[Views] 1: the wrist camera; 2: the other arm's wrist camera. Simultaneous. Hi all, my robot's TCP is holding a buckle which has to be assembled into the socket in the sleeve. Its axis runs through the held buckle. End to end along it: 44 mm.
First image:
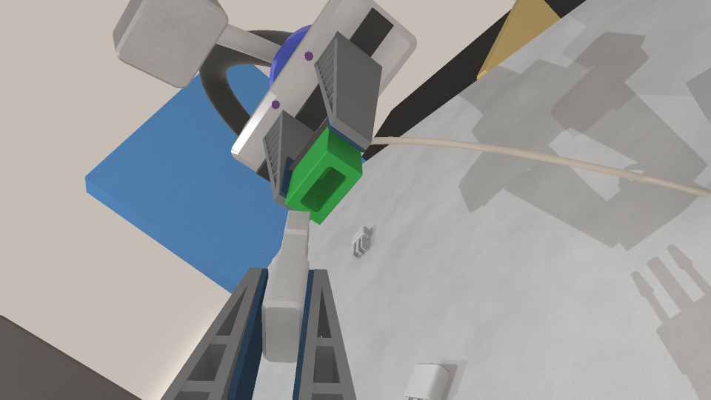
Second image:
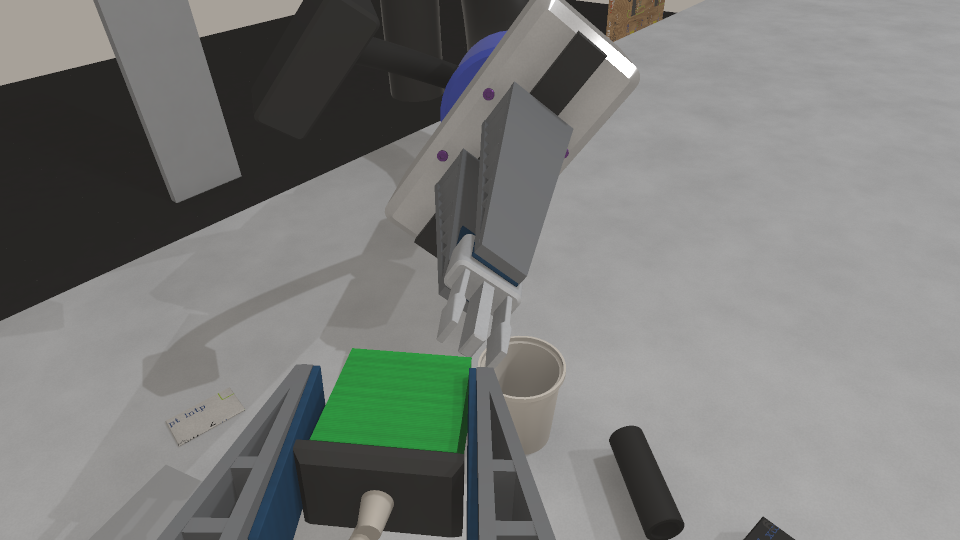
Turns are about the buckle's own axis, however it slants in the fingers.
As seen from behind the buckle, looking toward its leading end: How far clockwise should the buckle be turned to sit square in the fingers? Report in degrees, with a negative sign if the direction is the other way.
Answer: -3
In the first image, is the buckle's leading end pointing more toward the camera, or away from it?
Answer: away
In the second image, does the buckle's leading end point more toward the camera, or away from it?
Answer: toward
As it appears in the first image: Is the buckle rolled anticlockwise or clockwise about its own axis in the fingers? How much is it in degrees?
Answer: 3° clockwise
